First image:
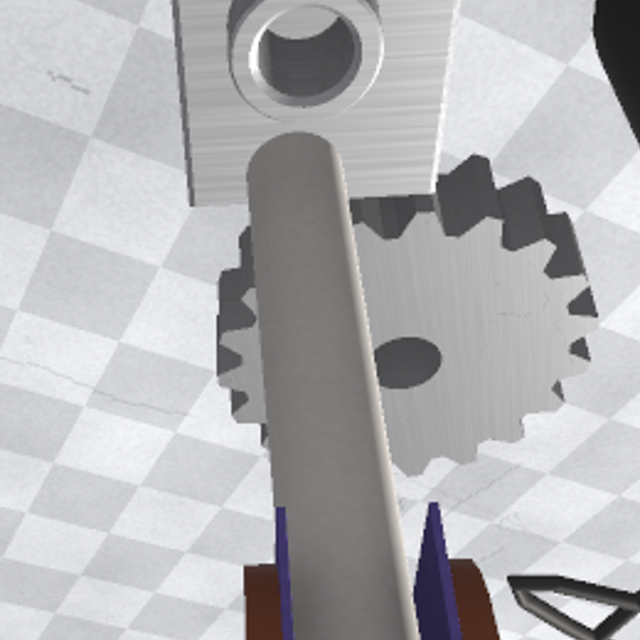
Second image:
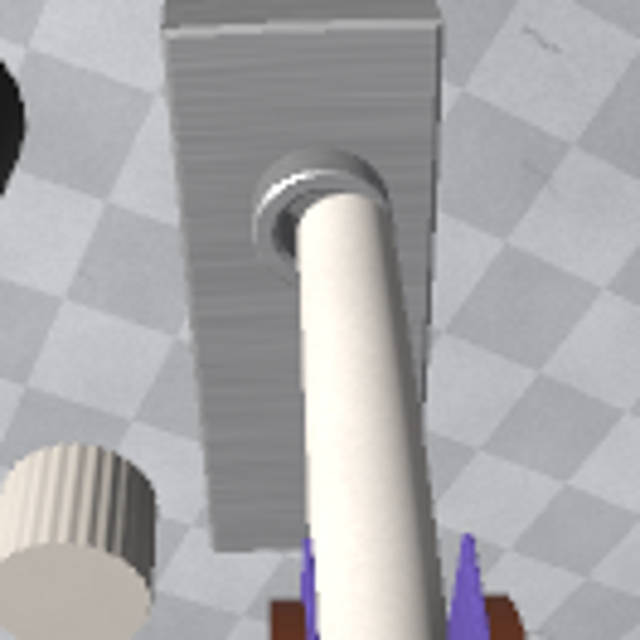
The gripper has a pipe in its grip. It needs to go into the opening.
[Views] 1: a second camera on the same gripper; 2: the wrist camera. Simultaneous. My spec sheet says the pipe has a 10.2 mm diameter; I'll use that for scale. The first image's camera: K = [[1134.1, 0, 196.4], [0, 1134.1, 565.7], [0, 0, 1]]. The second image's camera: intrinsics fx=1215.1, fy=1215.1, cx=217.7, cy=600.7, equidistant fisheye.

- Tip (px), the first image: [294, 174]
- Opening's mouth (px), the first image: [305, 57]
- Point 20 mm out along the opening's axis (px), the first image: [317, 179]
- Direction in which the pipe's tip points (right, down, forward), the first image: [-0.03, -0.82, 0.58]
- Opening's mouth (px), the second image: [323, 233]
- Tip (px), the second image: [345, 234]
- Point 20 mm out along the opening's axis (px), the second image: [336, 333]
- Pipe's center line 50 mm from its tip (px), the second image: [377, 597]
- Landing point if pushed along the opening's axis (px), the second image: [338, 185]
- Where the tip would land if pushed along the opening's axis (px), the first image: [289, 111]

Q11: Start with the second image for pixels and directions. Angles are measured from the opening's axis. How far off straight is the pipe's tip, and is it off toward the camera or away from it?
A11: 2°, toward the camera

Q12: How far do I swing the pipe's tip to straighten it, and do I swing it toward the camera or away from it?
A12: 2°, away from the camera

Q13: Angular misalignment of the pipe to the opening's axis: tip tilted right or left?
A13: Right

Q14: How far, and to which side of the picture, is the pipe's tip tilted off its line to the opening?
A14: 2° to the right

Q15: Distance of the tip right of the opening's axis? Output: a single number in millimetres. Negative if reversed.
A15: +2.4

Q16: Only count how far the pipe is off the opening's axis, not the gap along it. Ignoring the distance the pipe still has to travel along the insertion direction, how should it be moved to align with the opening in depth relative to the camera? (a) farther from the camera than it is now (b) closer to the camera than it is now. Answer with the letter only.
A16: a

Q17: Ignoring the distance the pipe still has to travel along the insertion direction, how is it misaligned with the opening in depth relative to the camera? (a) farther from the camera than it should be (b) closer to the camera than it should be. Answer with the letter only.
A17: b

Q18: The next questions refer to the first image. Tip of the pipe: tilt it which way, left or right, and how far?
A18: 2° to the right

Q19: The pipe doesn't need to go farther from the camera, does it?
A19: No, it doesn't.

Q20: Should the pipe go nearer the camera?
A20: Yes
